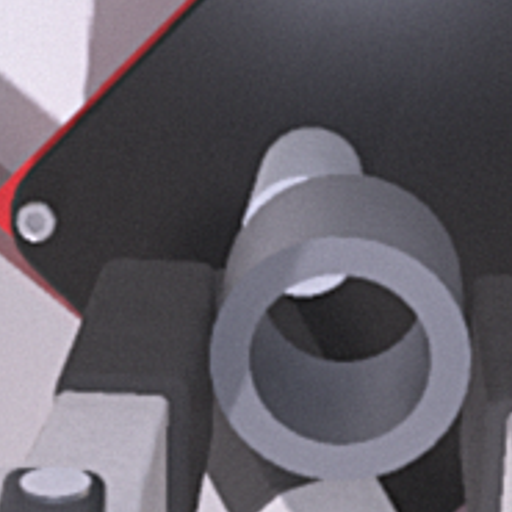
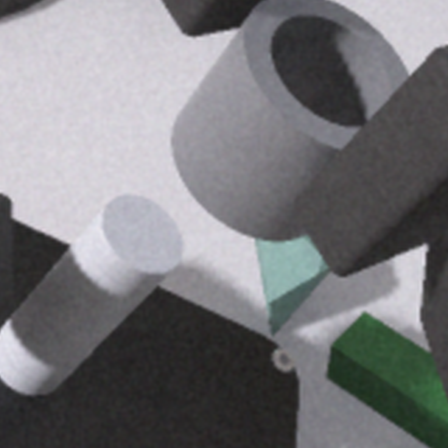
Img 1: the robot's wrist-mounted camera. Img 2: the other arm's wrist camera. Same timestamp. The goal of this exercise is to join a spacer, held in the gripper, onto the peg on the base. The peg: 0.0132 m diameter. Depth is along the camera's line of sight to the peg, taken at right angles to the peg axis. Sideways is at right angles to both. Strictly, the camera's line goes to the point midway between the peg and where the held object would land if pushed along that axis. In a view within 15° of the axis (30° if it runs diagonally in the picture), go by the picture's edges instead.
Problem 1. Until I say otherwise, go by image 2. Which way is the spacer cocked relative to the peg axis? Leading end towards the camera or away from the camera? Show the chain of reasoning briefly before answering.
If it were straight, the spacer would be seen about 51° from end-on
It's seen about 45° from end-on
Its rear end leans 51 - 45 = 6° towards the camera, so its leading end points away from the camera
Final answer: Away

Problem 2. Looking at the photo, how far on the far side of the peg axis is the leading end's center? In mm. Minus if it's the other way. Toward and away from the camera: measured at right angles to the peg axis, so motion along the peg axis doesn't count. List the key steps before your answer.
Leading end at (252, 164), peg at (143, 233)
Gap along the axis ≈ 24.3 mm
Pushed straight on, it lands at (159, 261)
Its miss has a component of 9.1 px towards the camera
Scale that way ≈ 4.99 px/mm
Offset = 9.1 / 4.99 = 1.8 mm
Final answer: -1.8
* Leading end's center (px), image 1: (343, 285)
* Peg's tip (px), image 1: (302, 236)
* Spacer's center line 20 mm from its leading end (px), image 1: (340, 359)
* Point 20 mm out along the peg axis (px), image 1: (296, 275)
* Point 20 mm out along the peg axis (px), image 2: (216, 153)
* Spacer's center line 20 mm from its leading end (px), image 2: (331, 71)
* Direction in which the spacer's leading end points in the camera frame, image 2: [-0.44, 0.53, 0.73]
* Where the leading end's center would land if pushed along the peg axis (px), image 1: (345, 237)

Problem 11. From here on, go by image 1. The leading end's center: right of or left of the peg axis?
Right
